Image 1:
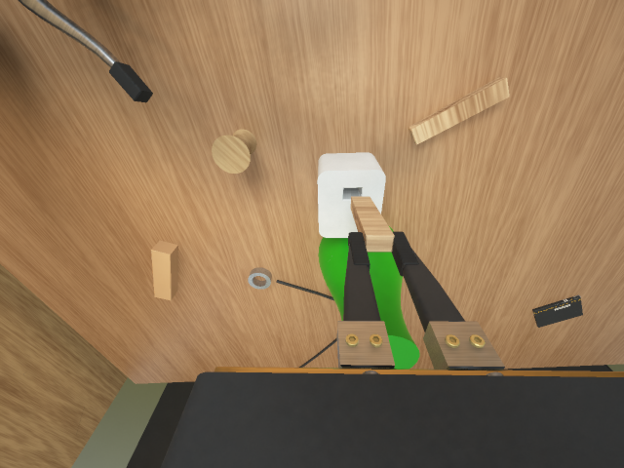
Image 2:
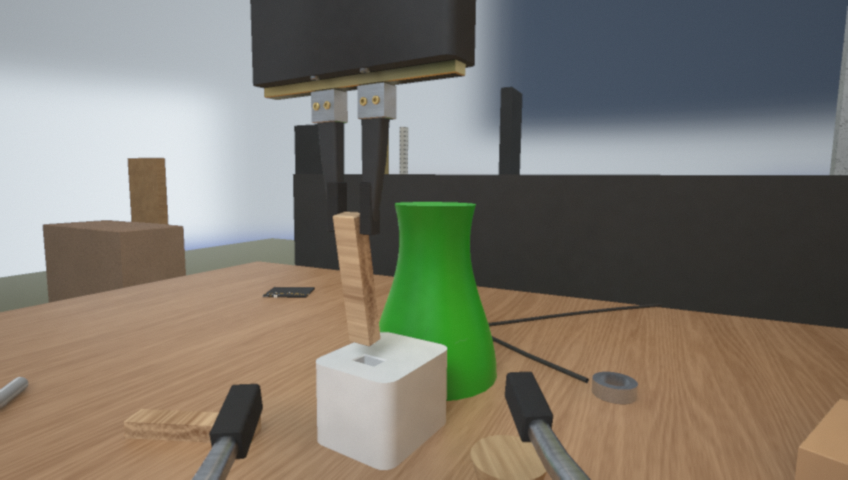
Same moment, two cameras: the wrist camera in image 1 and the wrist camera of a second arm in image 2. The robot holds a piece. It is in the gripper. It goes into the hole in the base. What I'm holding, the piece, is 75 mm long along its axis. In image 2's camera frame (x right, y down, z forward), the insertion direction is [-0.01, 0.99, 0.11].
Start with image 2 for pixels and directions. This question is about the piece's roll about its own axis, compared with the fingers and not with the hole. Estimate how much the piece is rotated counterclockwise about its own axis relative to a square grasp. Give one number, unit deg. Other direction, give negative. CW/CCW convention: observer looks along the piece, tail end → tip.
-1
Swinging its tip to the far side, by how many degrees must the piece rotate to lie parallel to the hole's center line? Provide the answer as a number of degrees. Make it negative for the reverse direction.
-8
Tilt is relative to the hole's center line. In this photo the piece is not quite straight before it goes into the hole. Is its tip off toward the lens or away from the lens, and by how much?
Away from the lens, 8°
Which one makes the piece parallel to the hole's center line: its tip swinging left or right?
left
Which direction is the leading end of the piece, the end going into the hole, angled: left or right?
right
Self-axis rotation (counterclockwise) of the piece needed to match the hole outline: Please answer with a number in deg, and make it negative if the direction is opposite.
1
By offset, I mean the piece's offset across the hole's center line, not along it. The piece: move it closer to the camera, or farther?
Closer
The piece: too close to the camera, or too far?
Too far
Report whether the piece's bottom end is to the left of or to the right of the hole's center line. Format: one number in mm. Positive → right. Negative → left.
-2.2
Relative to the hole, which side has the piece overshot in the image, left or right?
Left
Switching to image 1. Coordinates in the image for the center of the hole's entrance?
(352, 194)
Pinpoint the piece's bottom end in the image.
(360, 202)
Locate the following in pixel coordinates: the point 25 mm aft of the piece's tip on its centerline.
(364, 212)
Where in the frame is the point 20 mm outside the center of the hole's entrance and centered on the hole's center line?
(355, 205)
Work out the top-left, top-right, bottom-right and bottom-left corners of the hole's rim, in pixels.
(343, 188), (362, 188), (361, 199), (343, 199)
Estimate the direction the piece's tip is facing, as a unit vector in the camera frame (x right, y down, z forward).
[0.04, -0.41, 0.91]
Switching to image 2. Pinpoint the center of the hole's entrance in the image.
(369, 360)
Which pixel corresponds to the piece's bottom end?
(365, 340)
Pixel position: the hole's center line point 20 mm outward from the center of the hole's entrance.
(368, 326)
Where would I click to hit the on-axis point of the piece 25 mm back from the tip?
(360, 300)
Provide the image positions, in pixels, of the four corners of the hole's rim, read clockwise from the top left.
(352, 360), (364, 354), (385, 360), (373, 366)
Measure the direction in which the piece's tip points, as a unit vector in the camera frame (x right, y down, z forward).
[0.08, 0.96, 0.25]
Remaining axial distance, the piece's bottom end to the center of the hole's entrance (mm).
9.4 mm
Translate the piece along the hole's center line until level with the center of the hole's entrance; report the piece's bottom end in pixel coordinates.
(365, 356)
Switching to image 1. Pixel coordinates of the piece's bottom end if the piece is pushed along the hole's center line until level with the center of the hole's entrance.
(358, 197)
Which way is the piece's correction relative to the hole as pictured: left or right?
Left
